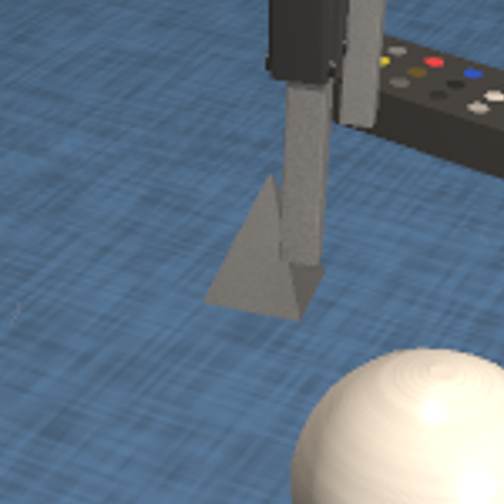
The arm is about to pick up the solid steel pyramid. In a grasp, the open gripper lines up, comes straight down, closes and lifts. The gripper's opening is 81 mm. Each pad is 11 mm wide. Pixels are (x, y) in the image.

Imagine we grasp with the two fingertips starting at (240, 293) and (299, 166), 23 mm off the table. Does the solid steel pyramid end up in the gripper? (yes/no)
yes
